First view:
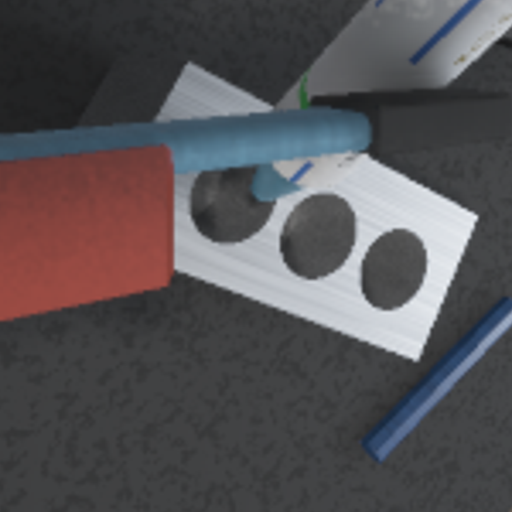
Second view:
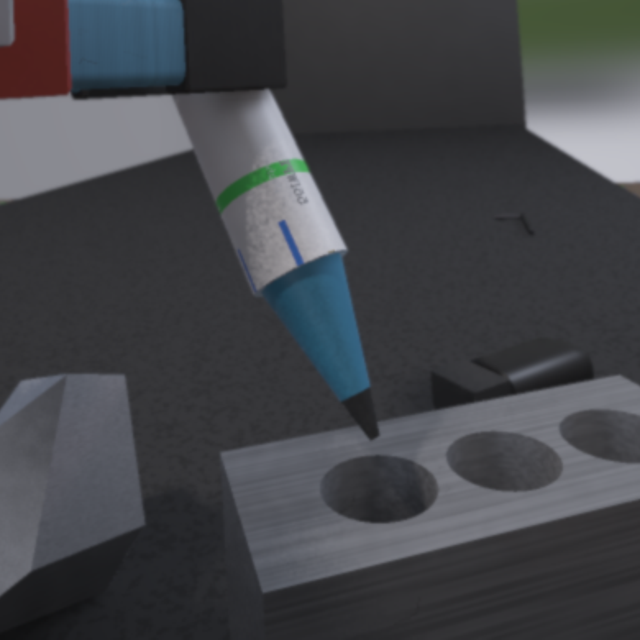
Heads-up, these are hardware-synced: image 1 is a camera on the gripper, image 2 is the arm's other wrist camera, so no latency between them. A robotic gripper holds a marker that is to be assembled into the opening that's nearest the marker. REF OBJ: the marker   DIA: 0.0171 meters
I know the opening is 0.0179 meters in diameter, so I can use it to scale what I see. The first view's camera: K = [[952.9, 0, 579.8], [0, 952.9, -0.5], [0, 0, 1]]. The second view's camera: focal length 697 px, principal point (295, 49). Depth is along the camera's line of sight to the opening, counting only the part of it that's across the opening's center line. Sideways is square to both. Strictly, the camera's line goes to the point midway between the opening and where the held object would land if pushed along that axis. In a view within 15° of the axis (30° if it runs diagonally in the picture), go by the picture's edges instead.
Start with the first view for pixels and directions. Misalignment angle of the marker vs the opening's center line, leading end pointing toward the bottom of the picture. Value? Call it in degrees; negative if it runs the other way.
29

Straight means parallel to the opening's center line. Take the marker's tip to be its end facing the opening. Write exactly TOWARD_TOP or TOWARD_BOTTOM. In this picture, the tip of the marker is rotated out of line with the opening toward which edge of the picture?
TOWARD_BOTTOM
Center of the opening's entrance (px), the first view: (234, 197)
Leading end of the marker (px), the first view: (251, 203)
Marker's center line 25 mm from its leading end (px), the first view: (307, 145)
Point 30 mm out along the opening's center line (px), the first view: (312, 223)
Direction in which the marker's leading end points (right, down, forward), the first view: [-0.60, 0.53, 0.60]
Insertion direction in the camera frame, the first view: [-0.70, 0.00, 0.71]
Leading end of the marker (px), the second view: (375, 438)
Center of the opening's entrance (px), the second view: (378, 486)
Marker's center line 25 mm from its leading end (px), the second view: (305, 282)
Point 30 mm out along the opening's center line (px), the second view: (365, 284)
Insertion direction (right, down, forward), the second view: [0.06, 1.00, -0.05]
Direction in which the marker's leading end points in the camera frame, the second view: [0.42, 0.81, -0.42]
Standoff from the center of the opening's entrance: 7.1 mm
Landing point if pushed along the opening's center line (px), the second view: (378, 486)
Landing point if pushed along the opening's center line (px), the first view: (234, 197)
